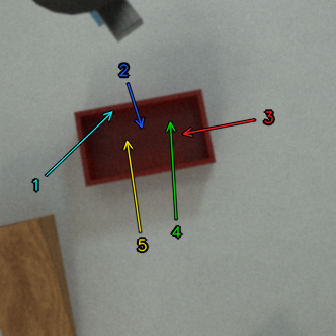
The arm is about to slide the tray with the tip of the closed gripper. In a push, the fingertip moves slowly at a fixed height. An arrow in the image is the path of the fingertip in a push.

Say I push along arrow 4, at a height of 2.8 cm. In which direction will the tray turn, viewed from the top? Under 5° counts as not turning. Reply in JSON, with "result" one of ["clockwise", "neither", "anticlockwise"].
{"result": "anticlockwise"}

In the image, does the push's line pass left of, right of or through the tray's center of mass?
Right of it

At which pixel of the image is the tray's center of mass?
[146, 139]

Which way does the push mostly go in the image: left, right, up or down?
up

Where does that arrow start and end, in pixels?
From [176, 218] to [170, 122]
